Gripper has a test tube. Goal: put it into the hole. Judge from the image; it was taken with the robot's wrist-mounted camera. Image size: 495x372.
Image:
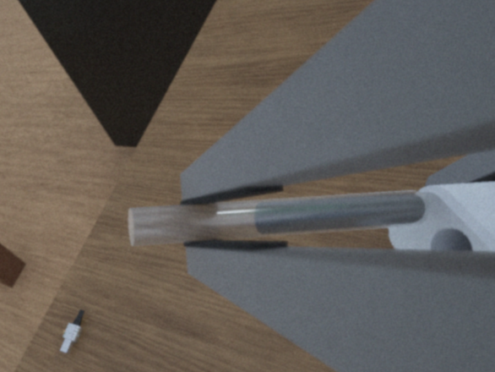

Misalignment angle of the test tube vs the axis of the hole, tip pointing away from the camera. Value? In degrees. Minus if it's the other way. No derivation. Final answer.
-7
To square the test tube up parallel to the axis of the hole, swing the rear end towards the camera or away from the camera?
Towards
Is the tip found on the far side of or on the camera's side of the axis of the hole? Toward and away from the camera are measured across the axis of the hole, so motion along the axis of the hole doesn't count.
Far side
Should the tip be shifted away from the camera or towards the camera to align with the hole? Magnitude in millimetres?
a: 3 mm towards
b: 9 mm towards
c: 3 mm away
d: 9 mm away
a
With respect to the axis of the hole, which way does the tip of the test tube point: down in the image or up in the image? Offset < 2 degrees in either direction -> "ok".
ok
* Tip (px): (416, 207)
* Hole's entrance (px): (449, 249)
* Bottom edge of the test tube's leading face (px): (418, 223)
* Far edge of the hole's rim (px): (429, 249)
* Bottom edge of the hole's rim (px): (452, 269)
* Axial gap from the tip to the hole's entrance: 5 mm
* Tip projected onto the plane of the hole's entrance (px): (431, 206)
